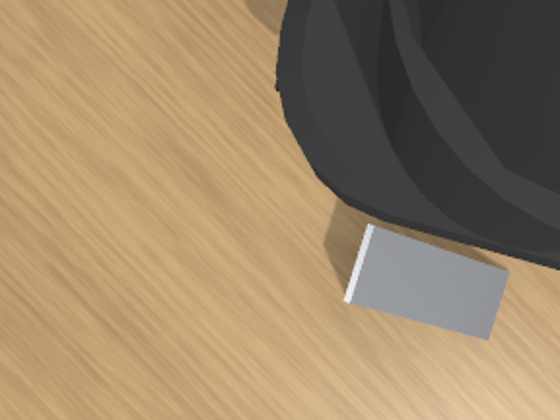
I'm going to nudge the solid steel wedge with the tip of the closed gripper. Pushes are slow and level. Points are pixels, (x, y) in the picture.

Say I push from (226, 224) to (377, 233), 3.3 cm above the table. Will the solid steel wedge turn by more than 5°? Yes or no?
Yes

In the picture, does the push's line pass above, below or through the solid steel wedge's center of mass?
Above it

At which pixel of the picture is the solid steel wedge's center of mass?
(408, 278)

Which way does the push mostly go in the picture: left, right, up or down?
right
